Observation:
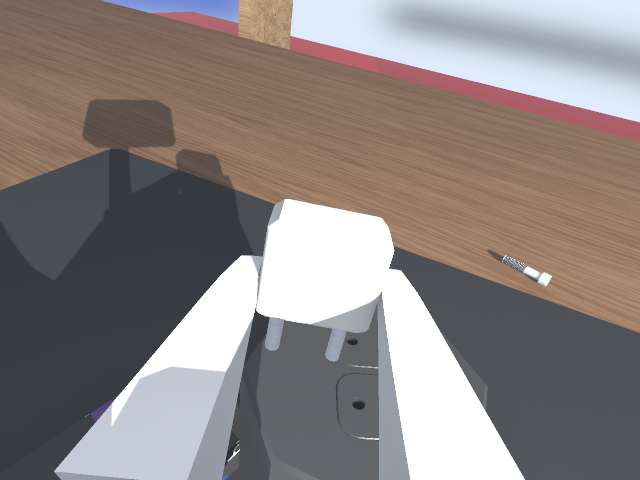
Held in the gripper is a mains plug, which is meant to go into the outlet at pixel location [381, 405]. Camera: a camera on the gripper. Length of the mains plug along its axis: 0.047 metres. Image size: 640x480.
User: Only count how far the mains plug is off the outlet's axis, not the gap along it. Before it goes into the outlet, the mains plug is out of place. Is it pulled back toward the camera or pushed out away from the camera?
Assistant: Pulled back
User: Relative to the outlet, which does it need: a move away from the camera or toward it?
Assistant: away
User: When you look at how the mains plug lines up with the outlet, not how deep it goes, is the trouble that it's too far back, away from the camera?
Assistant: No
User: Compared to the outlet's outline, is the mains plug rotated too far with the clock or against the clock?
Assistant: with
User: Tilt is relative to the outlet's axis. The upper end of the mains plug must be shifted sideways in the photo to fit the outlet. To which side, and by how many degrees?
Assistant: Left, 2°
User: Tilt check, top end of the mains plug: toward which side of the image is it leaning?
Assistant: Right
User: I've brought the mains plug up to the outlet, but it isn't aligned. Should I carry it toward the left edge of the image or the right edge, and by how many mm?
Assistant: The right edge, 31.6 mm
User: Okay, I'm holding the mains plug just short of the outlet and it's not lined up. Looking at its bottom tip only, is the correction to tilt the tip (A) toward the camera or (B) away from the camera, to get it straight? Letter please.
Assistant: B
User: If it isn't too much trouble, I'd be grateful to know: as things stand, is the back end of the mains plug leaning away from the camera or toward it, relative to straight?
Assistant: Away
